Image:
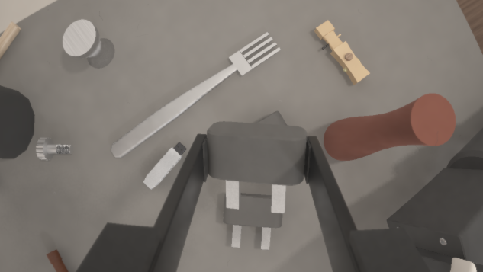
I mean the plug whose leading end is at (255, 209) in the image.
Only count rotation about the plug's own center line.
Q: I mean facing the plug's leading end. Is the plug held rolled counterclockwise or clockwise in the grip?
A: counterclockwise
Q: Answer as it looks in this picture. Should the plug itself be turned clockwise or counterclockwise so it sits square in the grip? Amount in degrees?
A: 8.8° counterclockwise
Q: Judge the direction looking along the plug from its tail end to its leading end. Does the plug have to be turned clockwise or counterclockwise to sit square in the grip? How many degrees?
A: 8.8° counterclockwise
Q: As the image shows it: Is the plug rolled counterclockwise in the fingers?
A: no
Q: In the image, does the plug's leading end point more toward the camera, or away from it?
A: away
